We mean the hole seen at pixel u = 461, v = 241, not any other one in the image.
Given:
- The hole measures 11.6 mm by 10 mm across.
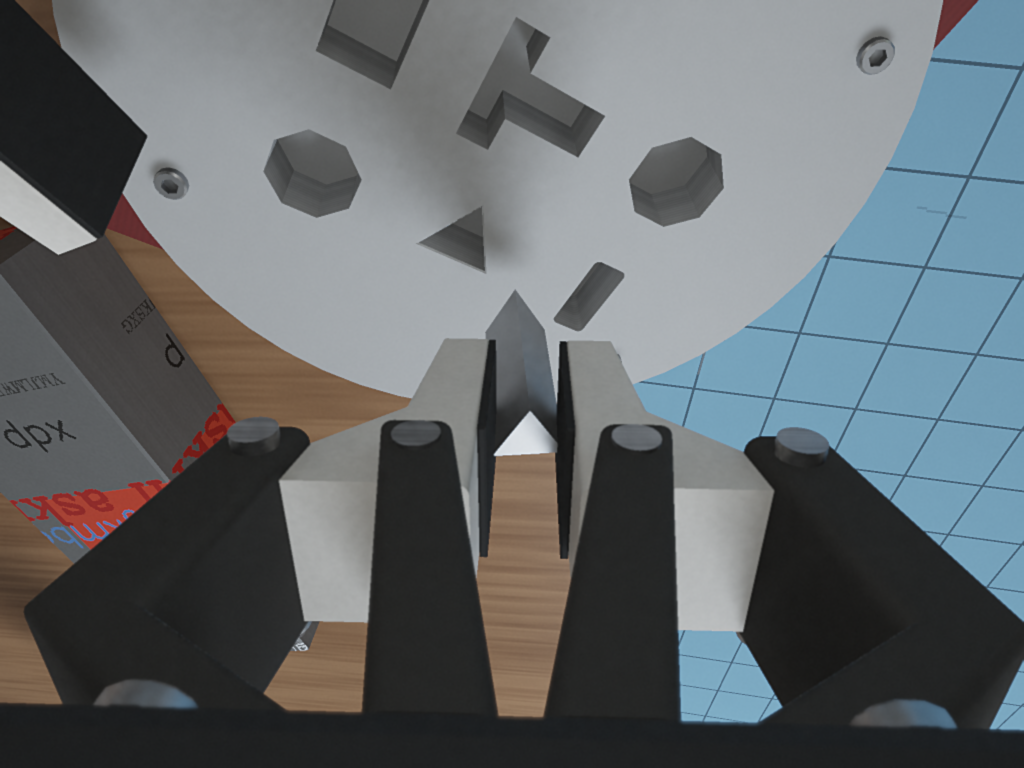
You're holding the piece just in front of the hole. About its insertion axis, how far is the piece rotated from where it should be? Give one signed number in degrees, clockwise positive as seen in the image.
-29.3°
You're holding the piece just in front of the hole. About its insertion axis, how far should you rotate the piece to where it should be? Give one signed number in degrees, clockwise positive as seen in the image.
+29.3°
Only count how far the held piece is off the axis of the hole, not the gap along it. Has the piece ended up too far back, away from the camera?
Yes
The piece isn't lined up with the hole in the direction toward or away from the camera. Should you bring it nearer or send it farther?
Nearer
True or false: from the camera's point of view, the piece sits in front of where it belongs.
False
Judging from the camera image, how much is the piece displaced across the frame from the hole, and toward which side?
7.8 mm toward the right
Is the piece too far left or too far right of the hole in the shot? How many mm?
Right, 7.8 mm
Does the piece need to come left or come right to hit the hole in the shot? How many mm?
Left, 7.8 mm
